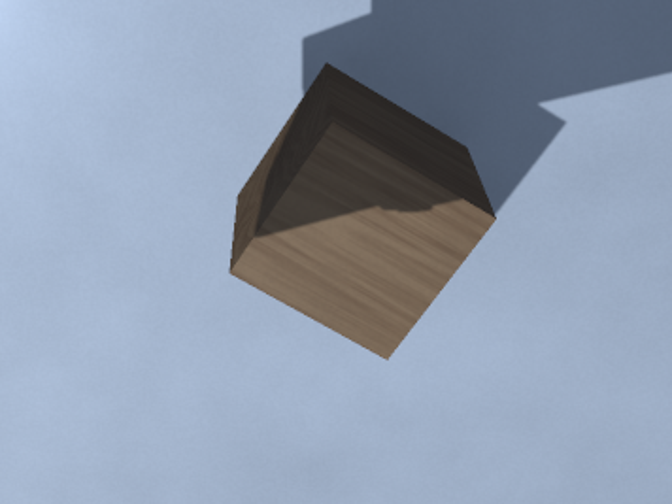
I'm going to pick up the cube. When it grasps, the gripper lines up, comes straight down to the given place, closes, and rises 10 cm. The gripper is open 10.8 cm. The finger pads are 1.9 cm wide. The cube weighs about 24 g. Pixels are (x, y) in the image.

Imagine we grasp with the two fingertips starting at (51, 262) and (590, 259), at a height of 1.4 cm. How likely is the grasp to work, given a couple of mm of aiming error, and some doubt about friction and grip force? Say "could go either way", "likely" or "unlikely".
could go either way
